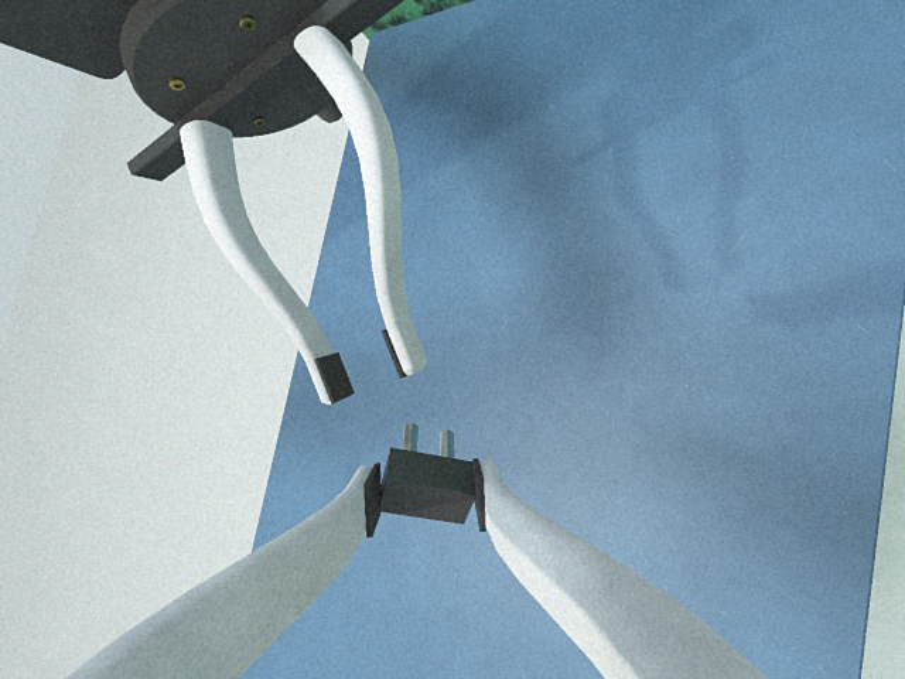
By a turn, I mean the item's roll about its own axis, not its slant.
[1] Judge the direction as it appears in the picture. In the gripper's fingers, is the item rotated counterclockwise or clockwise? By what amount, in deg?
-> clockwise, 16°
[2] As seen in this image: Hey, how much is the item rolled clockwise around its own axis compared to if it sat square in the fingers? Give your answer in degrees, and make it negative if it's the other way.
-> 16
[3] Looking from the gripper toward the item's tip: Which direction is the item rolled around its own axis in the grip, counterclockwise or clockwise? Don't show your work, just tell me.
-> clockwise
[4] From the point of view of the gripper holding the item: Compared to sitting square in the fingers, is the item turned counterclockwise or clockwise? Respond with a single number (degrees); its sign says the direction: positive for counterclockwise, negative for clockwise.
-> -16
